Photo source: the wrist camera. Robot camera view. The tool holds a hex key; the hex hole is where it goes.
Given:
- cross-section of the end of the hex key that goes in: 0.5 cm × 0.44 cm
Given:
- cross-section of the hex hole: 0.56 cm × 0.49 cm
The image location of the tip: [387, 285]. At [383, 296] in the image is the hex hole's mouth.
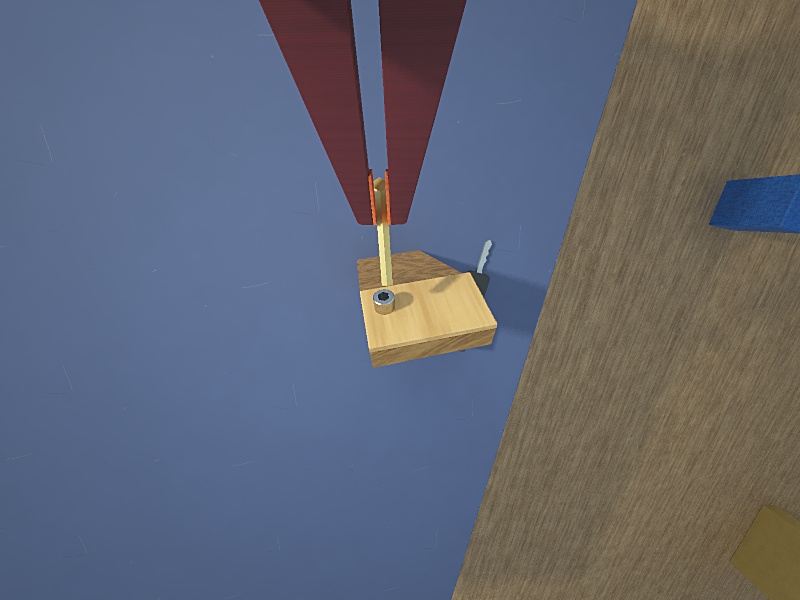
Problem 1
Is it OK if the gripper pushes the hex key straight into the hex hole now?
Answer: No. Tilt the hex key's tail end 35° nearer to the camera, pivoting on its tip. Roll it 12° anticlockwise, as seen from its tail end. Move the hex key 2.2 mm to the left and 2.6 mm further from the camera. Then push it straight in.
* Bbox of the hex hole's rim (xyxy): [377, 292, 389, 300]
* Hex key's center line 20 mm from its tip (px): [384, 235]
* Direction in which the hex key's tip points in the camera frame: [0.06, 0.97, 0.23]
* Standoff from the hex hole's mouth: 9.3 mm
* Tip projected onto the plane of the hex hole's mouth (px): [389, 300]
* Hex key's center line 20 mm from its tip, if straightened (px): [383, 246]
